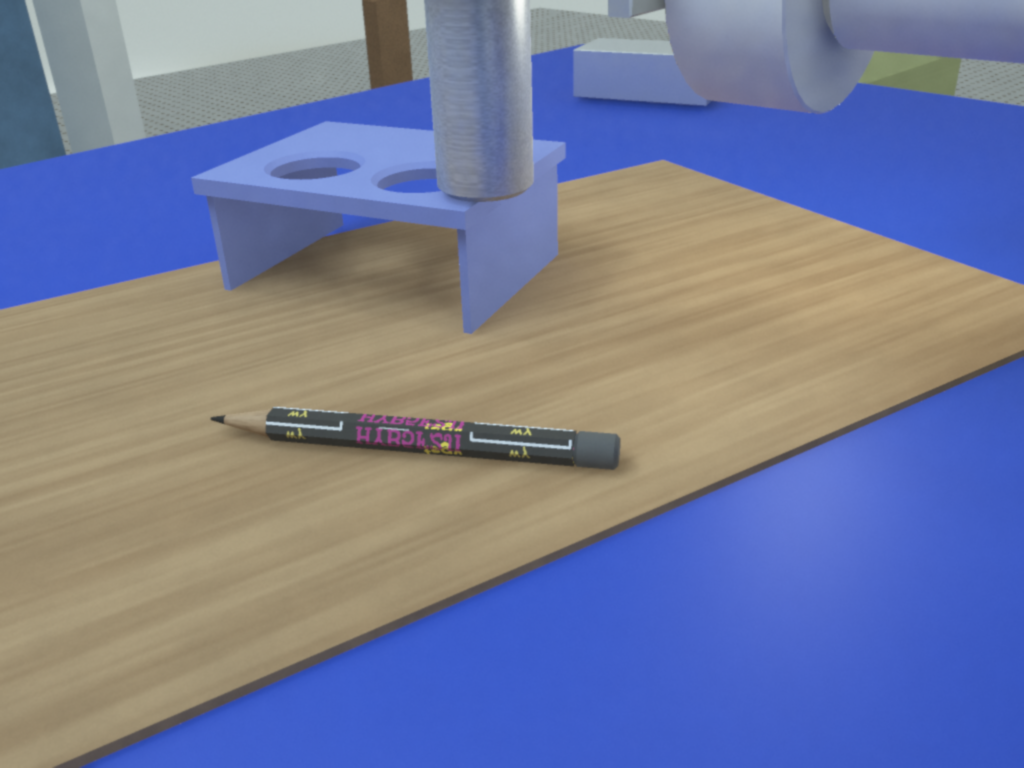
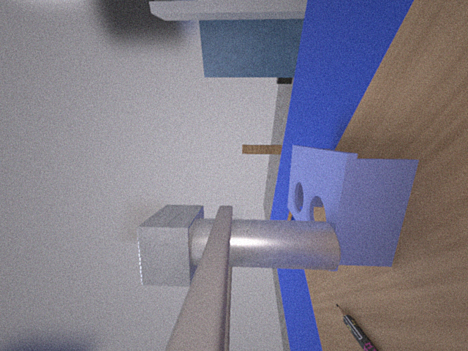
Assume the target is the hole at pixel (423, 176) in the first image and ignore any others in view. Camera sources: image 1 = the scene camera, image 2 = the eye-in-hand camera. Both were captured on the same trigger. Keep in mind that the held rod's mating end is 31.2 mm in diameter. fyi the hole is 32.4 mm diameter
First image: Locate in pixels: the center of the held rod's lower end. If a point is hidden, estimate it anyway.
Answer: (485, 188)
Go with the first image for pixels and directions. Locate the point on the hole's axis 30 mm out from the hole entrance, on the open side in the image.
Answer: (416, 86)
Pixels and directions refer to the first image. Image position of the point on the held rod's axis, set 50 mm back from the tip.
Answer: (478, 25)
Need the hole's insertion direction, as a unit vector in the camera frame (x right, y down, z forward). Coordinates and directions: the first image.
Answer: [0.04, 0.87, 0.49]
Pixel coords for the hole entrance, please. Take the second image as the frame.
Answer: (314, 215)
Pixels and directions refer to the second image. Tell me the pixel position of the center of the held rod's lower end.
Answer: (329, 244)
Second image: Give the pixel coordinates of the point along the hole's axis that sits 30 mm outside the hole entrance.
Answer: (279, 214)
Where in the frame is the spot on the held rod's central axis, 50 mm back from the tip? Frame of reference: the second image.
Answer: (257, 242)
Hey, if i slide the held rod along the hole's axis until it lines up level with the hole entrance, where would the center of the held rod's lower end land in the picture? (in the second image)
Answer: (330, 244)
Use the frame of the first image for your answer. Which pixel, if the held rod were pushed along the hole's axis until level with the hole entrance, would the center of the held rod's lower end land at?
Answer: (485, 191)
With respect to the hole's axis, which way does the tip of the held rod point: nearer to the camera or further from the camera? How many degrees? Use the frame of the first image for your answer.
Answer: 0.0°
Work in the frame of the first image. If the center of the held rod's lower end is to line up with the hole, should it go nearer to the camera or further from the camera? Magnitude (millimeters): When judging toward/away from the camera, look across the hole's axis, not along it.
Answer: further, 20.8 mm
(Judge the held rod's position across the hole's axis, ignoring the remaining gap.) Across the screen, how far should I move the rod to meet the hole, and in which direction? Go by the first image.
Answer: 20.3 mm to the left
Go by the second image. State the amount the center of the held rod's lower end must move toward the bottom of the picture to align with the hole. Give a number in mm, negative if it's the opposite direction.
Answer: -21.2
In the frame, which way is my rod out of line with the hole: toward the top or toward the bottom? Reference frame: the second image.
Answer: bottom
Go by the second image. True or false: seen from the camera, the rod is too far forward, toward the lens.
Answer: True
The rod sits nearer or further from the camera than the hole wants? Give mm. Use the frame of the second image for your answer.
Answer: Nearer, 19.8 mm.
